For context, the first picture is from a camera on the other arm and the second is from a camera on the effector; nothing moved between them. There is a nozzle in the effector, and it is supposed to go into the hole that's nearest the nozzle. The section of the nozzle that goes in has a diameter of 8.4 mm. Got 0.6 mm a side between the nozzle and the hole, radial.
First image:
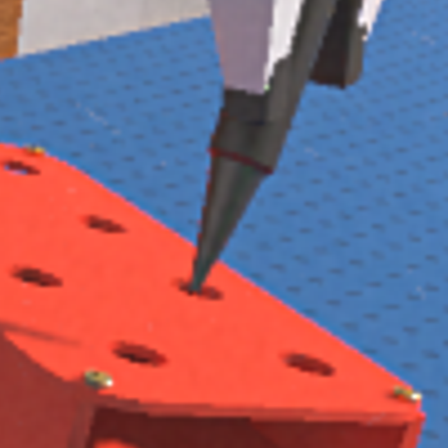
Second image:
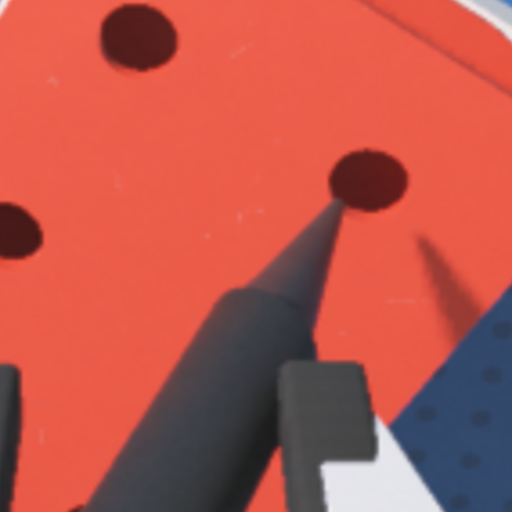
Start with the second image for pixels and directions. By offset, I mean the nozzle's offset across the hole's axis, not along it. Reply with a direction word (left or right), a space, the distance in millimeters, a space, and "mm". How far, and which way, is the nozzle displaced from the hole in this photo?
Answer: left 4 mm

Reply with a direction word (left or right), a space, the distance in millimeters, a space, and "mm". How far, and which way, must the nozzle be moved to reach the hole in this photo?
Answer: right 4 mm

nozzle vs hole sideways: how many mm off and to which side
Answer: 4 mm, left

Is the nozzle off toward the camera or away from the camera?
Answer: toward the camera

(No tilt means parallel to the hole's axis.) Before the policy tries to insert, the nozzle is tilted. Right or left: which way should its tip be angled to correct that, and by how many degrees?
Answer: Left, 21 degrees

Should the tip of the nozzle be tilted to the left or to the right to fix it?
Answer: The tip should be tilted to the left.

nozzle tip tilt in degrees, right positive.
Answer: 21

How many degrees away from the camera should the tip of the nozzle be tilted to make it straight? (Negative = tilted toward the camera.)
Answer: 2°

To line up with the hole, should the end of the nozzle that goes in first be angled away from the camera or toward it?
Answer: away

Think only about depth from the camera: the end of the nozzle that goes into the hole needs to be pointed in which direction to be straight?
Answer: Away from the camera
